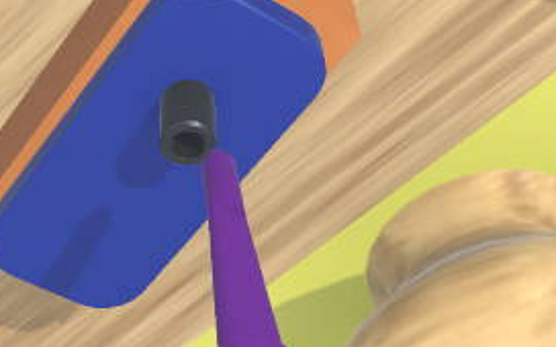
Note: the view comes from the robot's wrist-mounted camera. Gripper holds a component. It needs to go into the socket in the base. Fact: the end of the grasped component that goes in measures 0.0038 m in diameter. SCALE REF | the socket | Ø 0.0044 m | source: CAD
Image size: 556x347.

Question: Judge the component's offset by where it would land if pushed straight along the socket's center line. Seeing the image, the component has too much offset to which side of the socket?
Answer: The right
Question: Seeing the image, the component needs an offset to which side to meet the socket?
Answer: The left
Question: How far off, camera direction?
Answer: 7.3 mm too close to the camera.
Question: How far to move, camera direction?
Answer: 7.3 mm away from the camera.
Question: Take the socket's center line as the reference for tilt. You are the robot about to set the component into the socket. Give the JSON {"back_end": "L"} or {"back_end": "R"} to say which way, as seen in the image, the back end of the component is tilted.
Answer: {"back_end": "R"}
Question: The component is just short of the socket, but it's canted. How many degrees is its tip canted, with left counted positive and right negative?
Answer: +5°
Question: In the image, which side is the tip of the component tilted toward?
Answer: Left
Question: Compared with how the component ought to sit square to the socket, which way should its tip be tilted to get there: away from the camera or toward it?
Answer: Toward it
